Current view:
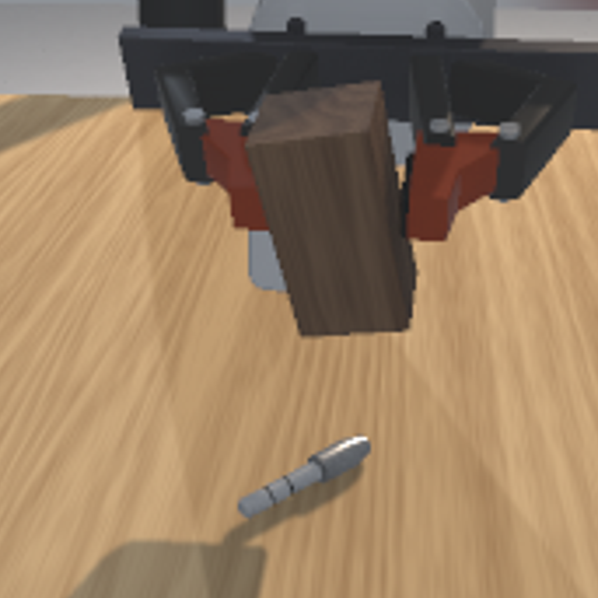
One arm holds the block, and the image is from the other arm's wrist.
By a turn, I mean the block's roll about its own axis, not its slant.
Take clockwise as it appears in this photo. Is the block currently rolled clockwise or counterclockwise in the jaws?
Counterclockwise

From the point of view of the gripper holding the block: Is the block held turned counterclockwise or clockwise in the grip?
Clockwise
